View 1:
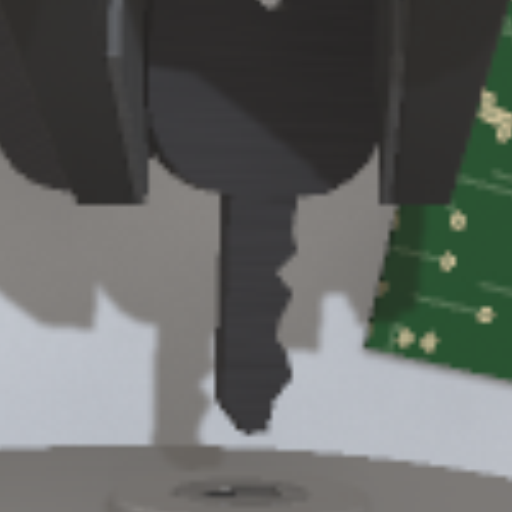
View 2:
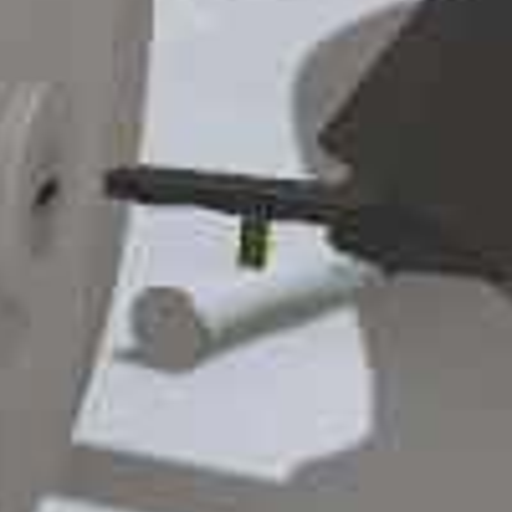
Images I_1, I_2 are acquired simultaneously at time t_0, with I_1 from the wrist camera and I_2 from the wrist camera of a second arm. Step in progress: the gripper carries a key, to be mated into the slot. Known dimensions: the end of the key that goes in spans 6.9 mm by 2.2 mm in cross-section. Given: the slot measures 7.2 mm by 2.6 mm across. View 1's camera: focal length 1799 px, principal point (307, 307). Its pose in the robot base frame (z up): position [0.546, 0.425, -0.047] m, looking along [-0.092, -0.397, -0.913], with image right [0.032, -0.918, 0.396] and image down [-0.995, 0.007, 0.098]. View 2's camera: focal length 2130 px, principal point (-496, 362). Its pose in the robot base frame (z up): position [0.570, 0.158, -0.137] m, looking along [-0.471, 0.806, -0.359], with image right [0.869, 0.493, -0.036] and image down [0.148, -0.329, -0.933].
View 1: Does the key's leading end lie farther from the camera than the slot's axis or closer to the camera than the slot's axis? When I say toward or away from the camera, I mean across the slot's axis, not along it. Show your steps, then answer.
View 1: tip at (252, 431), slot at (241, 492)
View 2: tip at (106, 181), slot at (45, 195)
Let g be the gap along the axis, d the offset away from view 1's camera, and s the offset to the right in view 1
s ≈ 0.8 mm
In view 1 it looks 5.6 mm out along the axis: 0.98 g + 0.2 d = 5.6
In view 2 it looks -2.0 mm across the axis (down is positive): 1.0 d - 0.08 s = -2.0
Solving: g = 6.1 mm, d = -1.9 mm
Answer: closer

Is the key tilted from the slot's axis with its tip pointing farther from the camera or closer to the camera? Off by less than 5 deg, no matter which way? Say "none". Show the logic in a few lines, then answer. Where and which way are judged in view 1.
If it were straight, the key would be seen about 81° from end-on
It's seen about 81° from end-on
Its back end leans 81 - 81 = 0°
Answer: none

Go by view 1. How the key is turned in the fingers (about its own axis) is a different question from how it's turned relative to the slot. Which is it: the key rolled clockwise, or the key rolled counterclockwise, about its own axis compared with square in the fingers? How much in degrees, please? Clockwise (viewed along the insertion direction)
counterclockwise, 24 deg
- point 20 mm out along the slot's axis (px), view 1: (247, 277)
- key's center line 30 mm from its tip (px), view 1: (264, 101)
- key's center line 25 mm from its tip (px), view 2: (372, 209)
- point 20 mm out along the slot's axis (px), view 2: (249, 218)
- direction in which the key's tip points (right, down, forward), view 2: [-0.87, -0.15, 0.48]
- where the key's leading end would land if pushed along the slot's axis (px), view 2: (46, 175)
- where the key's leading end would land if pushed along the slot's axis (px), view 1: (250, 496)
